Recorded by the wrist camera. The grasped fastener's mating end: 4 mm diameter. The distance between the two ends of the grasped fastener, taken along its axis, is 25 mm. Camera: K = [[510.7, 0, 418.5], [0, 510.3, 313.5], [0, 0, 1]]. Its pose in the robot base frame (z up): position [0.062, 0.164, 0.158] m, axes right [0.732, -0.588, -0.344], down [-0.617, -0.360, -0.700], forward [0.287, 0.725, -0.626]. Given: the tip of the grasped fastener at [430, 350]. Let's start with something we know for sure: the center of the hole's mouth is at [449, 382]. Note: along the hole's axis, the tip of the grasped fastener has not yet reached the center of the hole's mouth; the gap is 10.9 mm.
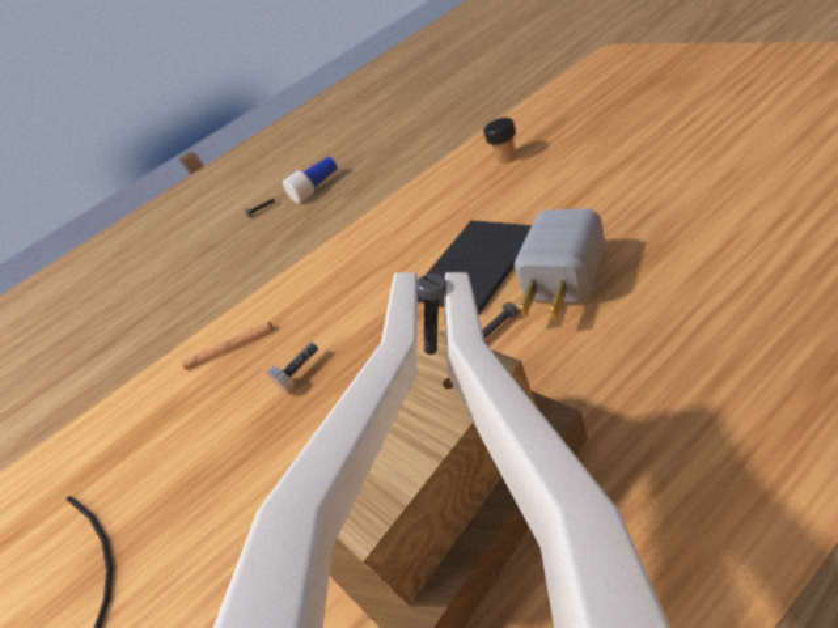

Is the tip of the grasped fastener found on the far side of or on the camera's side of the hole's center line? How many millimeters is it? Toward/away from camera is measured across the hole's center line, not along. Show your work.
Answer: Tip at [430, 350], hole at [449, 382]
Gap along the axis ≈ 10.9 mm
Pushed straight in, it lands at [442, 374]
Its miss has a component of 11.1 px away from the camera
Scale that way ≈ 2.47 px/mm
Offset = 11.1 / 2.47 = 4.5 mm
So: Far side, 4.5 mm
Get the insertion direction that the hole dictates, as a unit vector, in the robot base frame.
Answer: [0.00, 0.00, -1.00]
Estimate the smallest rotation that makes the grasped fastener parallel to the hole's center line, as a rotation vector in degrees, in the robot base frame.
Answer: [-12, -16, 0]
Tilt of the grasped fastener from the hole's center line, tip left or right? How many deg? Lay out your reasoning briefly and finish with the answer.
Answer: Tip at [430, 350]
20 mm back along its center line: [431, 296]
If it were straight, that would be at [405, 300]
The difference has a component of 25.1 px right
At about 3.82 px/mm, that's 25.1 / 3.82 = 6.6 mm
Its upper end leans asin(6.6 / 20) = 19° that way, so its tip points left
So: Left, 19°
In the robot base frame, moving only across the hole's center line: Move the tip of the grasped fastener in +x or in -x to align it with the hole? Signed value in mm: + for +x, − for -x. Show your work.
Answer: Move right ≈ 0.8 mm, along [0.93, -0.36, 0.00]
Move away from the camera ≈ -4.5 mm, along [0.36, 0.93, 0.00]
x: 0.8 × 0.93 + -4.5 × 0.36 = -0.9 mm
So: -0.9
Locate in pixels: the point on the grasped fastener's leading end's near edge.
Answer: [432, 355]
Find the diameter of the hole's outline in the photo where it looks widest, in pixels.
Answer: 15 px
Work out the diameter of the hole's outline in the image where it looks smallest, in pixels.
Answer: 11 px
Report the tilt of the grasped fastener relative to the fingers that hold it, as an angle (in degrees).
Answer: 90°
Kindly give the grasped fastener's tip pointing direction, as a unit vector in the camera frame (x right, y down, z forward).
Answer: [0.00, 0.75, 0.66]
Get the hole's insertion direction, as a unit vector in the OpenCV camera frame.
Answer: [0.34, 0.70, 0.63]
